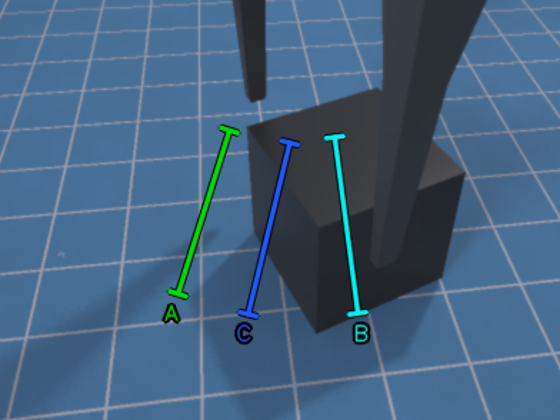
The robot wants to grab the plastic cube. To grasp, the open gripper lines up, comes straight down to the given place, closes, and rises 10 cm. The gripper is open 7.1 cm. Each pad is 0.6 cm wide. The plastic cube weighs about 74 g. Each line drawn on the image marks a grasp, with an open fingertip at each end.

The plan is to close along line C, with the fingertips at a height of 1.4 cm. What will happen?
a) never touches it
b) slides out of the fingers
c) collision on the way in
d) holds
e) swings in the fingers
b
